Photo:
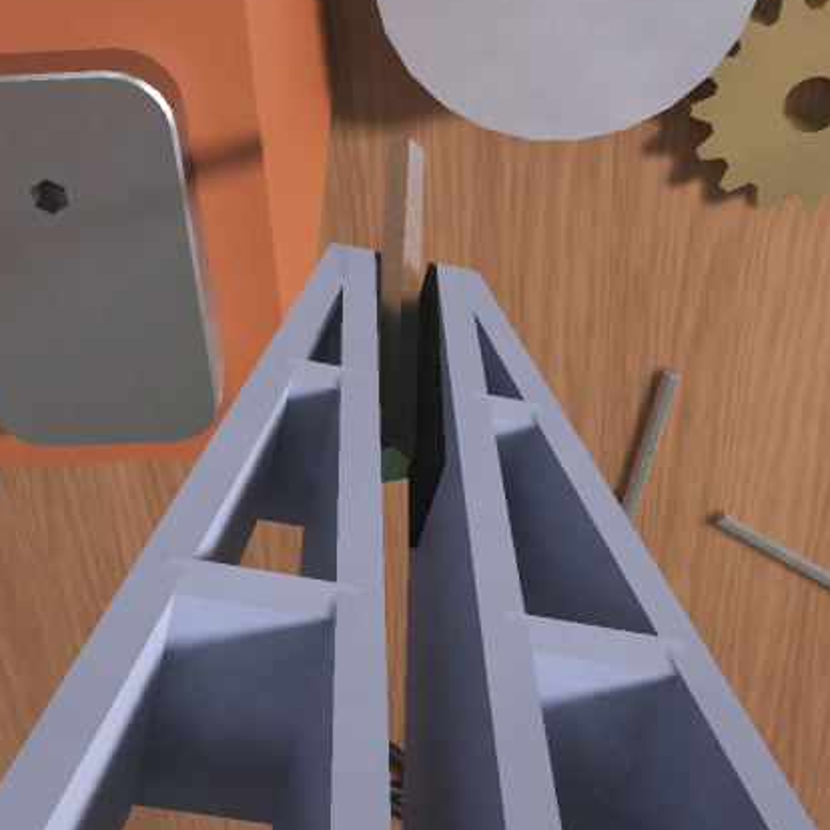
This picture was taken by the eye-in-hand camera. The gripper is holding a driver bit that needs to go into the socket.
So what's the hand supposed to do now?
Twist the driver bit 16° anticlockwise, as seen from its rear end. Shift the driver bit 39.0 mm to the left and 20.1 mm away from the viewer. Then push it straight in.
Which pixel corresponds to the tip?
[404, 153]
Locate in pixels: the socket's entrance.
[49, 197]
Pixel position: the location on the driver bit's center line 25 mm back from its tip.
[398, 269]
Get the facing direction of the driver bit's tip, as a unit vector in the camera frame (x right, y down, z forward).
[0.03, -0.56, 0.83]
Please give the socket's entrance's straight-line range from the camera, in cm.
16.3 cm
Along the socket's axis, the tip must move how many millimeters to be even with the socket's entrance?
5.6 mm
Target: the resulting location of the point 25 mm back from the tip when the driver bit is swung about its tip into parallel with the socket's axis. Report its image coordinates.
[406, 269]
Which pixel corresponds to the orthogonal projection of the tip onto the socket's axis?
[38, 219]
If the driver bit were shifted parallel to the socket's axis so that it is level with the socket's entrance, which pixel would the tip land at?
[404, 132]
